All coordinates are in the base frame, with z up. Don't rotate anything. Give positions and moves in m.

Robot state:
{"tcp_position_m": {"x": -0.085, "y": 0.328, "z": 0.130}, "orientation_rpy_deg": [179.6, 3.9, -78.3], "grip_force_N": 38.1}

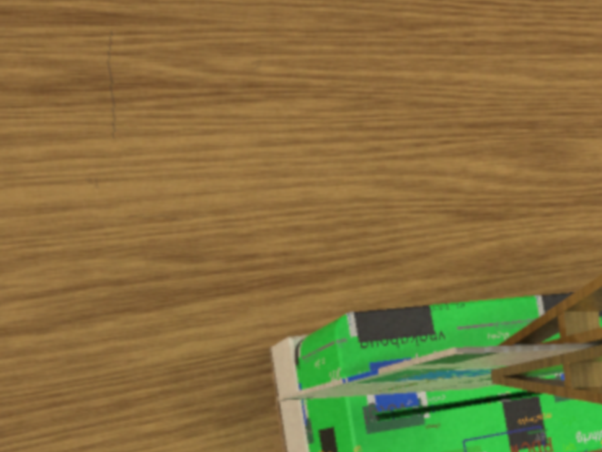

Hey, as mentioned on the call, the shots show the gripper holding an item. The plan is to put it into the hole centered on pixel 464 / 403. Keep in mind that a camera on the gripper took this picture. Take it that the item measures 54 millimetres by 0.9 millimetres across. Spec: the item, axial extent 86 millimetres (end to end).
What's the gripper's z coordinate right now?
0.130 m
